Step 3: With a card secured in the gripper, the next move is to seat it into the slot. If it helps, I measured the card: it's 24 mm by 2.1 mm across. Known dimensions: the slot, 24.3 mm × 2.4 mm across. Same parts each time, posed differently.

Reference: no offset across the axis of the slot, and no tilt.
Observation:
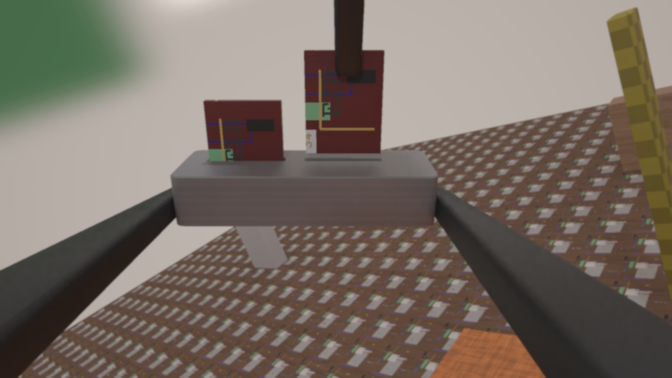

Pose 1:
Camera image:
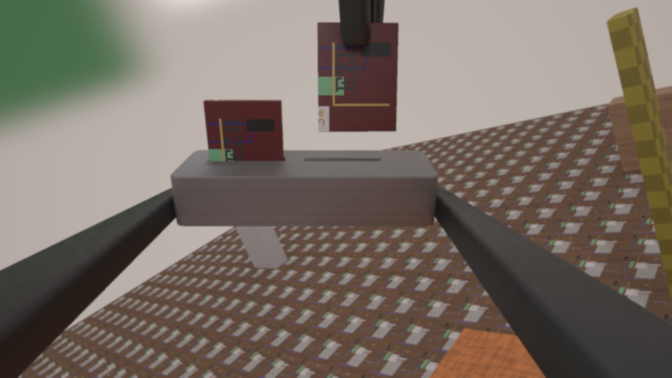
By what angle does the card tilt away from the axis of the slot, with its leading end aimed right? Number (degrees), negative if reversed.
1
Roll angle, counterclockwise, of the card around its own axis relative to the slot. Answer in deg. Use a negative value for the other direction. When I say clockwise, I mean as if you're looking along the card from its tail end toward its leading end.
3
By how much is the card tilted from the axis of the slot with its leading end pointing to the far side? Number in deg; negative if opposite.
-10
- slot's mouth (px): (343, 159)

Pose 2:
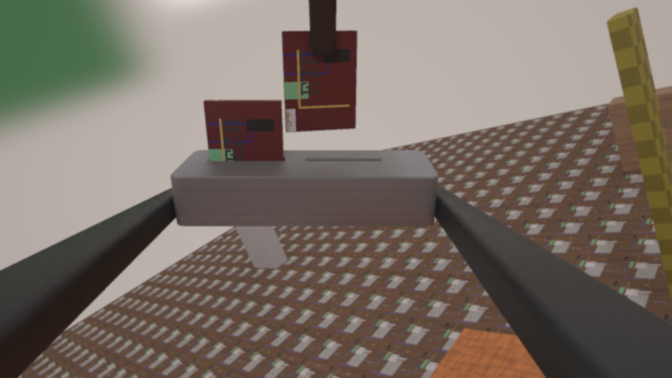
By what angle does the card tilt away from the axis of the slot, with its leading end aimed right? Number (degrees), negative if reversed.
0
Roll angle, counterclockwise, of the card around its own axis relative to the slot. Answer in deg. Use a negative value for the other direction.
13
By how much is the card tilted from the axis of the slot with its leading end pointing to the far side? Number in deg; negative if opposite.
0
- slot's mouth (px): (343, 159)

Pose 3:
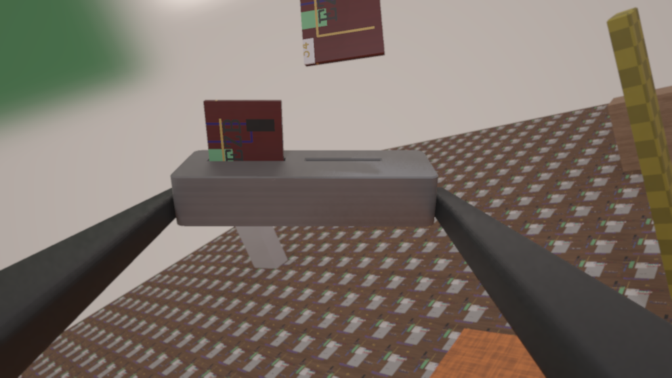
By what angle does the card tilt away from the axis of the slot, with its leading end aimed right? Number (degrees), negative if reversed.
5
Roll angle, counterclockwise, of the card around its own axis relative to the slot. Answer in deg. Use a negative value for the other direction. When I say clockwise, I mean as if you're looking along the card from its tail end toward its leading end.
-10
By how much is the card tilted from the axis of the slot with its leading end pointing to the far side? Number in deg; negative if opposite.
-29
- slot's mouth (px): (343, 159)

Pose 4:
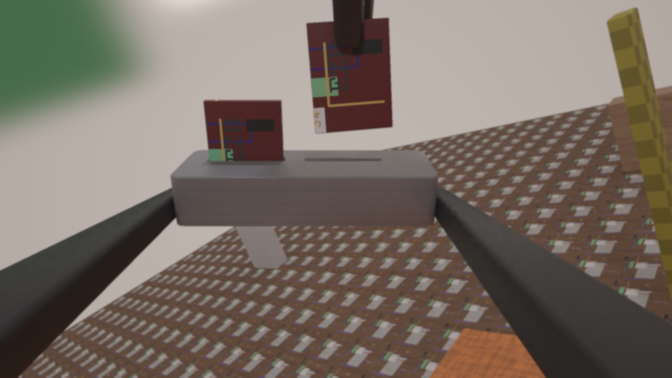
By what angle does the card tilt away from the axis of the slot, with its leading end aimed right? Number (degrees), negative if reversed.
4
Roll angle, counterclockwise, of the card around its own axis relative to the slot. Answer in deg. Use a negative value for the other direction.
6
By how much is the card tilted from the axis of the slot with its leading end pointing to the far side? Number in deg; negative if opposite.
-5
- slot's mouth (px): (343, 159)

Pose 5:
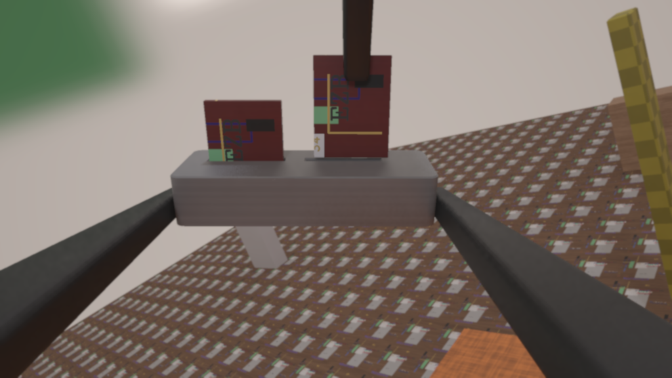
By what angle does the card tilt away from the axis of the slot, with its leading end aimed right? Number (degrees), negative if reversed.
0
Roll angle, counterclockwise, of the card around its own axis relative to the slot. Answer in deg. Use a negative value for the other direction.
0
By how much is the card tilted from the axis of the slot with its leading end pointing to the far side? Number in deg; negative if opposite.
-4
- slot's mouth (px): (343, 159)

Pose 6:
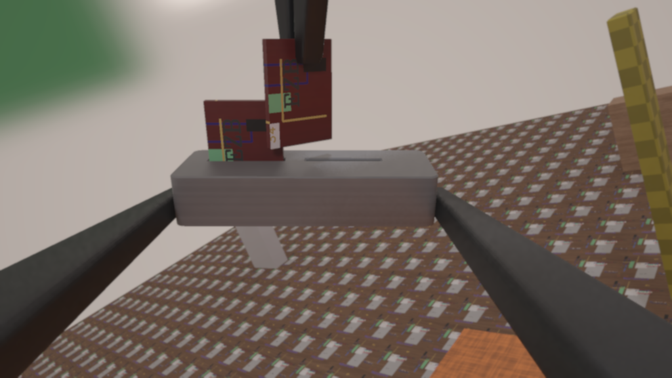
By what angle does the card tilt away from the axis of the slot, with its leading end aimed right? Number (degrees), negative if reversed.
0
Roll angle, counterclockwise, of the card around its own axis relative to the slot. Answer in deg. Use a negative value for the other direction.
40
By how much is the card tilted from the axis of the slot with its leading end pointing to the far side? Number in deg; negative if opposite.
-3
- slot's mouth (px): (343, 159)

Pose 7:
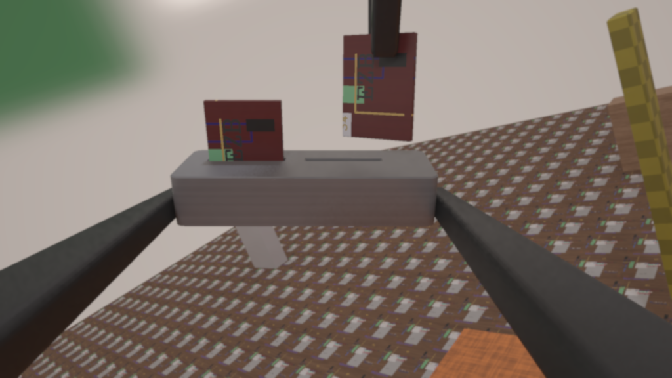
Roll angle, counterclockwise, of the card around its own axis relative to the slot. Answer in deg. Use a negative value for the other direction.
-31
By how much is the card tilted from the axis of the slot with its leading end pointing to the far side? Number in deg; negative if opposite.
-7
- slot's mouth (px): (343, 159)
